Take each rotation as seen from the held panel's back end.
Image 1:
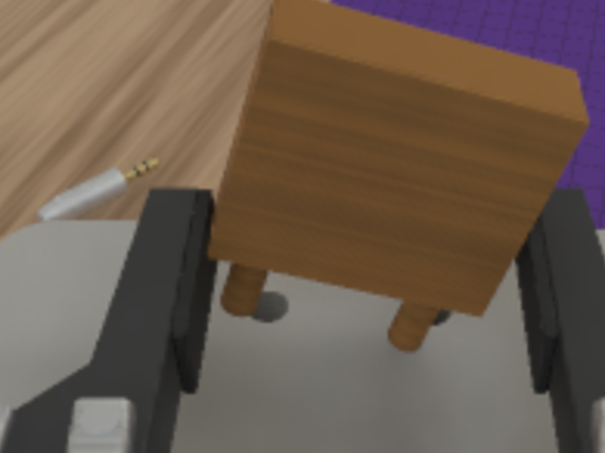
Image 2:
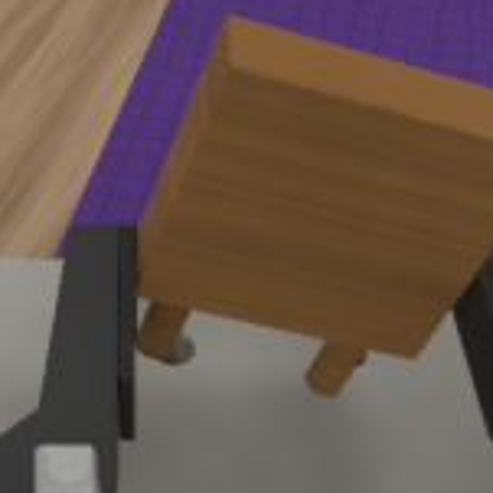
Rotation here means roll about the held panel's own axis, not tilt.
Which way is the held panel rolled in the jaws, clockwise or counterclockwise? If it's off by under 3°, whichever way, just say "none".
none
